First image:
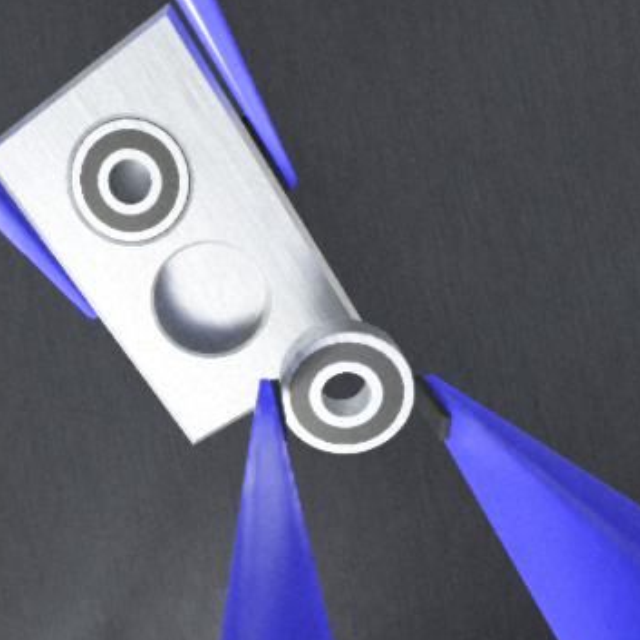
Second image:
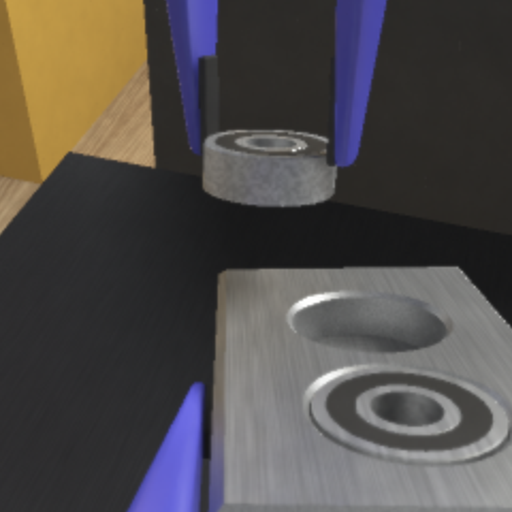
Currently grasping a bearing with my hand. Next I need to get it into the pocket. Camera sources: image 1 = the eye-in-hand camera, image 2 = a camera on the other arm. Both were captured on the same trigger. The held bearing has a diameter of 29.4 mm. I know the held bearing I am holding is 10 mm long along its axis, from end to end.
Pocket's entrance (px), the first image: (210, 301)
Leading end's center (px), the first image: (341, 378)
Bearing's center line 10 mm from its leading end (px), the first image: (345, 395)
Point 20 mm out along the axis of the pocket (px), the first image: (208, 323)
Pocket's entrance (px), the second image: (367, 318)
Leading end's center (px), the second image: (267, 187)
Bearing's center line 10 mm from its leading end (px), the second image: (271, 142)
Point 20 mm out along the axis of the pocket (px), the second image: (375, 221)
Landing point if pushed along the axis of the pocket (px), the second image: (266, 273)
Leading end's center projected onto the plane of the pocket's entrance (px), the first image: (328, 349)
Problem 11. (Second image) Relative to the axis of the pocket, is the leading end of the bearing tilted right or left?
Left
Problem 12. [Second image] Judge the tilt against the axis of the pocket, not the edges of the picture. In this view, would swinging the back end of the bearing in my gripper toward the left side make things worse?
No
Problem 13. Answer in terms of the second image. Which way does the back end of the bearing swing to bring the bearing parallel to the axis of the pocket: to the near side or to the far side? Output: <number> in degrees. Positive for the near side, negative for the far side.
-2
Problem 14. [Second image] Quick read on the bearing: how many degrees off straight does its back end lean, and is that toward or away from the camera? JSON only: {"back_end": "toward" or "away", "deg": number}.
{"back_end": "toward", "deg": 2}
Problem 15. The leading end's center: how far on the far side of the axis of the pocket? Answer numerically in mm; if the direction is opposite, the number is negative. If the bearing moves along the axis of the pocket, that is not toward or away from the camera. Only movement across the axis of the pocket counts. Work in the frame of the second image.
26
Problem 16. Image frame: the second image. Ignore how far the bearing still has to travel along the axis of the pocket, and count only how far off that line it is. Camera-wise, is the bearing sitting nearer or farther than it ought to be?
farther
